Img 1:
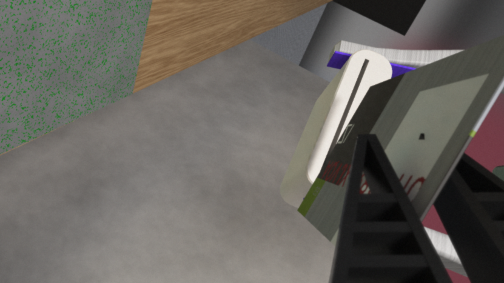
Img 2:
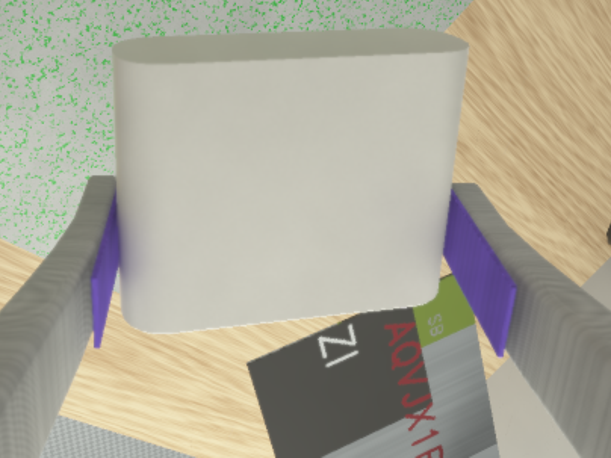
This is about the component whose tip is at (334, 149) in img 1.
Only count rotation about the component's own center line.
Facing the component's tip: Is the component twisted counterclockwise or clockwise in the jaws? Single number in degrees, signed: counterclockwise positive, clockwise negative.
30.5
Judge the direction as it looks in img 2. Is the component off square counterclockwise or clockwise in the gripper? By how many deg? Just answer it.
counterclockwise, 30.5°
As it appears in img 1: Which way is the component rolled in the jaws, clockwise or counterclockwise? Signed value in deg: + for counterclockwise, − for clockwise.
-30.5
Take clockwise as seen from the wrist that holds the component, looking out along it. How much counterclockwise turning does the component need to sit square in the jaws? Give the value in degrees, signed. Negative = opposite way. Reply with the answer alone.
30.5
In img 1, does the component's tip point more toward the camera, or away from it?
away
